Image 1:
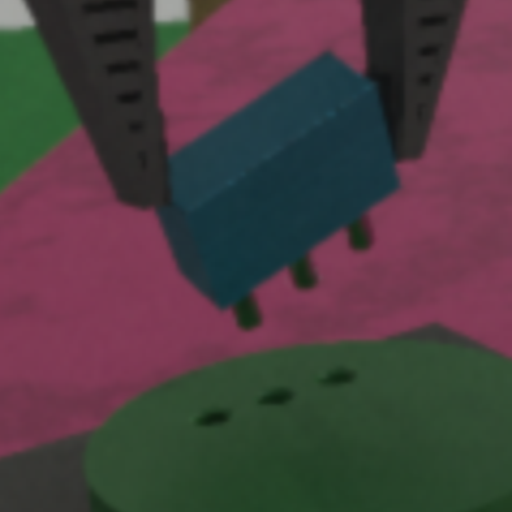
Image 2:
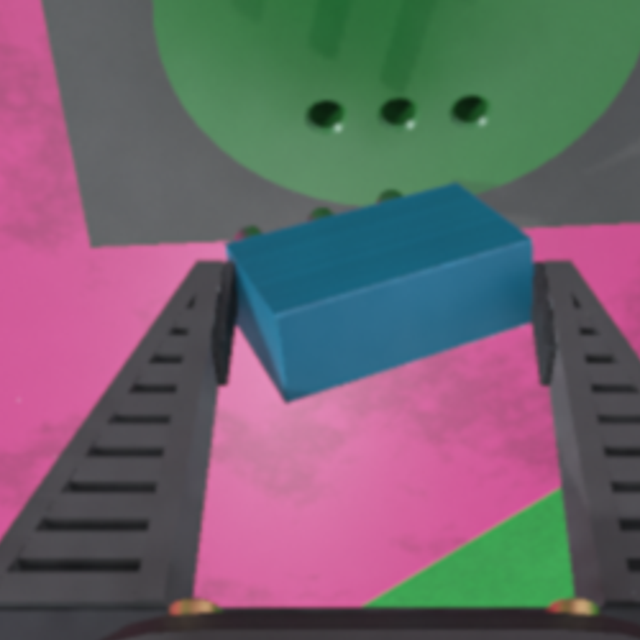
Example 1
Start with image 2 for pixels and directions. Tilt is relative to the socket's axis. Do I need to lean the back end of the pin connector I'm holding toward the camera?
No.

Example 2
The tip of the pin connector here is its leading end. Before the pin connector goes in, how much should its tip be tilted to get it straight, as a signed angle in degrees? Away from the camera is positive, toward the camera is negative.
-17°

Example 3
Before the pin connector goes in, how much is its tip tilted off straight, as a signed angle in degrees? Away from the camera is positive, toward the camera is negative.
+17°

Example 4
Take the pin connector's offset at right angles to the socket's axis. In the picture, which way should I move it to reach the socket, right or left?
right

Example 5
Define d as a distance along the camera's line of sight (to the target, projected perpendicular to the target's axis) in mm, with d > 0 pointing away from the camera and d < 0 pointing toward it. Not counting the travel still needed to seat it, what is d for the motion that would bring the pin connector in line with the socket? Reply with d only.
-8.9

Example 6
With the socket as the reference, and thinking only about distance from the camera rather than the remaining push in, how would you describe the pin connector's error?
Further from the camera than the target

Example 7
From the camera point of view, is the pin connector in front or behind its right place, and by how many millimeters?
Behind, 8.9 mm

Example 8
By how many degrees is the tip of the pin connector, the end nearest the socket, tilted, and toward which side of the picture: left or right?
21° to the left

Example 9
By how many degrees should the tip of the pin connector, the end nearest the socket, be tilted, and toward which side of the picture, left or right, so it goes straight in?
21° to the right

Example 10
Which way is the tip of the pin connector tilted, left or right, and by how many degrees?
Left, 21 degrees
